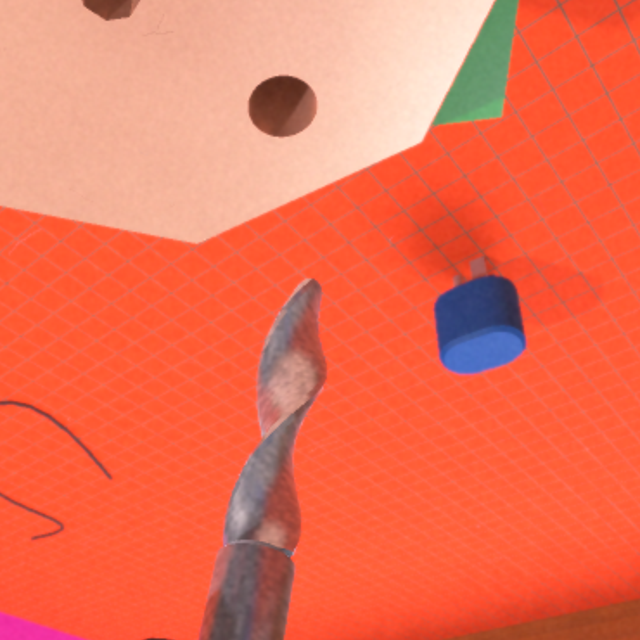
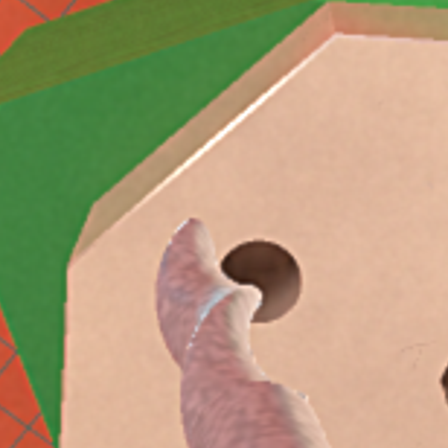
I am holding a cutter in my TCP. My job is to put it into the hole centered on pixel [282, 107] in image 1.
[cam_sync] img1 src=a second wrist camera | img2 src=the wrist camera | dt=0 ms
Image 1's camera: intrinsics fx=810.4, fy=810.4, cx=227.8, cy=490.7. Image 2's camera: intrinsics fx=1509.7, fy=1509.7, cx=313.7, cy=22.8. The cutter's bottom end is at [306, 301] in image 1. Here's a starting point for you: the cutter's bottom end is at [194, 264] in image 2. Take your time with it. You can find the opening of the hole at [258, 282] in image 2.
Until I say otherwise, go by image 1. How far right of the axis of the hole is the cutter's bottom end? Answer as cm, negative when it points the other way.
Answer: +0.4
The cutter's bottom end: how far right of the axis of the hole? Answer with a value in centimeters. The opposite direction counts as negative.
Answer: +0.4
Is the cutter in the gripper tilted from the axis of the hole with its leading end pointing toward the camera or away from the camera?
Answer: away
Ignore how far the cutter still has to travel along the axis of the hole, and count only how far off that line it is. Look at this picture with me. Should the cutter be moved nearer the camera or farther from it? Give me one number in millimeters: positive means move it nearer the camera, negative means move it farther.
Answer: +15 mm
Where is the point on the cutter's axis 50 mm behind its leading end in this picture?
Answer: [258, 549]
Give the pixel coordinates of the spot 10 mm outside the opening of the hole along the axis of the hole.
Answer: [282, 144]
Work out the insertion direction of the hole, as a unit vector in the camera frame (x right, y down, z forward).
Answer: [0.03, -0.88, 0.47]
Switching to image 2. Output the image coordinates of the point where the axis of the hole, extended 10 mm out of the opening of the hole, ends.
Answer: [257, 306]
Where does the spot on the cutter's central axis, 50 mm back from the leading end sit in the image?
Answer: [252, 434]
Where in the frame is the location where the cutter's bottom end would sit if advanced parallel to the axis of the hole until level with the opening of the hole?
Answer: [207, 190]
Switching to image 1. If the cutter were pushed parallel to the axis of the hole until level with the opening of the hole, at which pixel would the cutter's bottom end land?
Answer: [303, 174]
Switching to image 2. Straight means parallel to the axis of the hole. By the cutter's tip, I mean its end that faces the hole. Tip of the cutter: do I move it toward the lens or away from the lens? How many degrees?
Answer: Toward the lens, 2°
